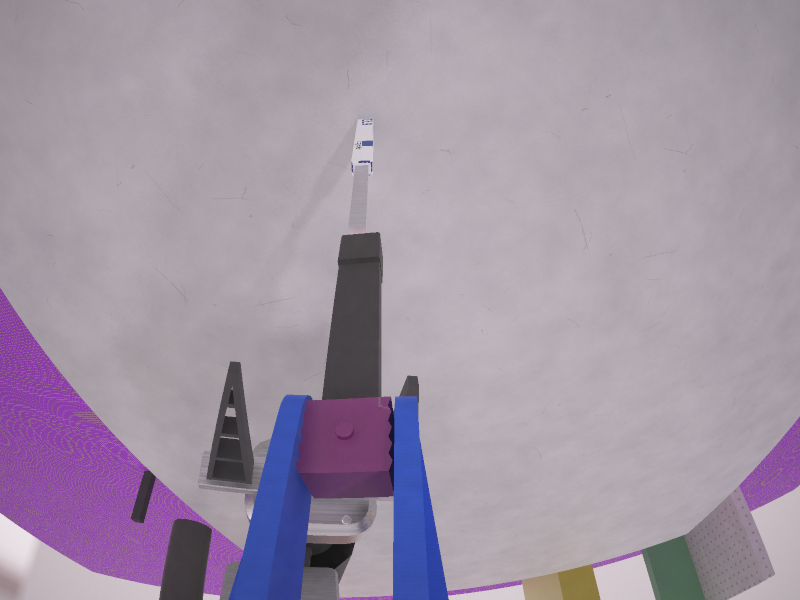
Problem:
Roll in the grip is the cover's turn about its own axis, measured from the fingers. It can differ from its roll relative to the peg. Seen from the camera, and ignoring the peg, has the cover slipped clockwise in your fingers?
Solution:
No
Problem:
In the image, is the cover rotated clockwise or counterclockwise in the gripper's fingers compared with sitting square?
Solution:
counterclockwise
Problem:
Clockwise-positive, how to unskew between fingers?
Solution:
+4°
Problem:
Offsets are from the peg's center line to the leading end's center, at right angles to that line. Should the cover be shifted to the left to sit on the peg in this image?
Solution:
Yes
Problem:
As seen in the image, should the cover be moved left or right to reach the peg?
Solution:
Left
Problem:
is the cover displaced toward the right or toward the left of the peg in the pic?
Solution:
toward the right
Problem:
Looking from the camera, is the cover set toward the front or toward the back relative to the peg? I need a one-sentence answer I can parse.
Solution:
It is set toward the front.
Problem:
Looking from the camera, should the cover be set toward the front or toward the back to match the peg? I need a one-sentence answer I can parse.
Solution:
It should be set toward the back.
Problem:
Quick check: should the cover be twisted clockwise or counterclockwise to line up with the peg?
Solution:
clockwise
